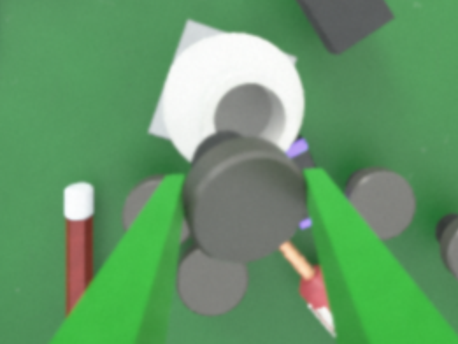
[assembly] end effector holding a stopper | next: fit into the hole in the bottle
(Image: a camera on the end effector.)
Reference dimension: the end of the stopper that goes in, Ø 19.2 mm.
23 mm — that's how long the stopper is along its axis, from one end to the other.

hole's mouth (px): (250, 119)
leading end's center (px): (222, 159)
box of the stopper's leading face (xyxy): [191, 130, 251, 187]
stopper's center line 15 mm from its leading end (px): (239, 190)
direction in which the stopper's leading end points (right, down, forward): [-0.32, -0.26, 0.91]
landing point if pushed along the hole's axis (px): (220, 155)
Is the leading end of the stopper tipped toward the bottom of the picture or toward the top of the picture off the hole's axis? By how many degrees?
up, 16 deg
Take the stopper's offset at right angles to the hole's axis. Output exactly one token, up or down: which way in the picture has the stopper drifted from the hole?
down
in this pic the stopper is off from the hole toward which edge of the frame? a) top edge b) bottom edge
b
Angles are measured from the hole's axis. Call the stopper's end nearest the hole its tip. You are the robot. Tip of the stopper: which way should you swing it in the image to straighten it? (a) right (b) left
a
